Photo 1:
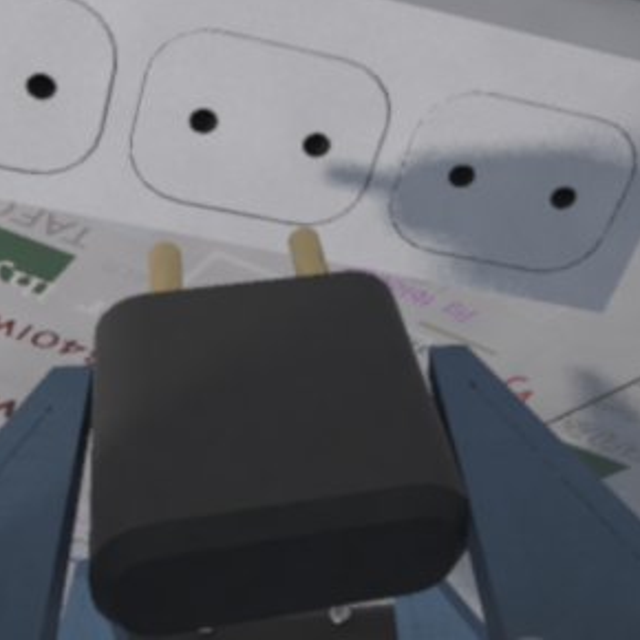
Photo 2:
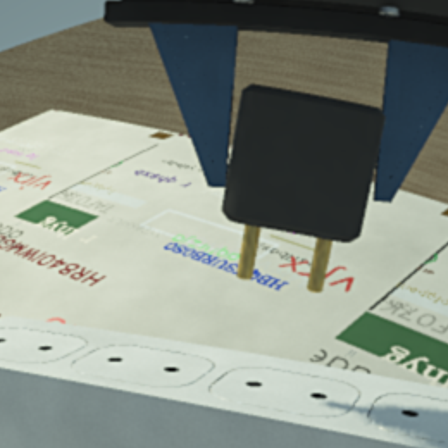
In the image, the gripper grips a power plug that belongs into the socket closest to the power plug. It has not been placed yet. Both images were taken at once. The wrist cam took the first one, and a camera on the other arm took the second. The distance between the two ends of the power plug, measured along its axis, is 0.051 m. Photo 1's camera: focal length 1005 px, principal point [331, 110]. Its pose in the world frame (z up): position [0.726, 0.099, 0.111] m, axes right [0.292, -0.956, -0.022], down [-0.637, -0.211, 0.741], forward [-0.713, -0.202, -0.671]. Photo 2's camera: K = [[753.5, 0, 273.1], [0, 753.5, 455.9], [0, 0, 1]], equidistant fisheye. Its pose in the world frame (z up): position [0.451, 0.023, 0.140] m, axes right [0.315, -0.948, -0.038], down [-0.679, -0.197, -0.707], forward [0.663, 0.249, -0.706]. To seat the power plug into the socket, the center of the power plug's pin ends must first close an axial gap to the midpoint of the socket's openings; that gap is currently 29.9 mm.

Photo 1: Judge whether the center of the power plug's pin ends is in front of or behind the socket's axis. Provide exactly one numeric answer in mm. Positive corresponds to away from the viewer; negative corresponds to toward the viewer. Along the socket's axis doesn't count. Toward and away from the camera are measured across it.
+0.9

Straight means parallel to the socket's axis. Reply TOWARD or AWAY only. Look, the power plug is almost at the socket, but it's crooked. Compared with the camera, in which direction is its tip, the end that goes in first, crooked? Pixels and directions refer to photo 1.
TOWARD

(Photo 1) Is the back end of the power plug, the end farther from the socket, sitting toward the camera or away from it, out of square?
Away from it

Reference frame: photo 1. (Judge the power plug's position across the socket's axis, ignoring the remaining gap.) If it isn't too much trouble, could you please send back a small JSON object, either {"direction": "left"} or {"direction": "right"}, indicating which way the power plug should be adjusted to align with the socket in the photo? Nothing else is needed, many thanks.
{"direction": "right"}

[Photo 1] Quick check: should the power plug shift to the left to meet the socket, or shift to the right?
It should shift to the right.

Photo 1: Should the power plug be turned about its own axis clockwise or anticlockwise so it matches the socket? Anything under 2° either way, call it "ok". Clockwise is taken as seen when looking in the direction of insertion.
clockwise

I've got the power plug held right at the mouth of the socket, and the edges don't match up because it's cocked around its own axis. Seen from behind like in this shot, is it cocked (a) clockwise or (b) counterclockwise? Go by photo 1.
b

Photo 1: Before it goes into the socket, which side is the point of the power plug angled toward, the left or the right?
It's angled toward the left.

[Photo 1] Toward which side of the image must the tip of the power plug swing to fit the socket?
Right
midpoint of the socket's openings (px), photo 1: [260, 133]
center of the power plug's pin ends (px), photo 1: [234, 245]
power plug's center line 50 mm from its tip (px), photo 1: [287, 565]
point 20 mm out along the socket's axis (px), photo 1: [263, 199]
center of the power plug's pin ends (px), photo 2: [279, 284]
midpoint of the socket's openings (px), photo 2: [285, 389]
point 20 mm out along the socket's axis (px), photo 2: [292, 321]
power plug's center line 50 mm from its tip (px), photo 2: [314, 99]
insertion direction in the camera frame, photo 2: [-0.08, 0.90, 0.42]
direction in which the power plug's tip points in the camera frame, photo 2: [-0.18, 0.87, 0.45]
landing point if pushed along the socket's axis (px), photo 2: [270, 389]
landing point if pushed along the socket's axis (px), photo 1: [234, 138]
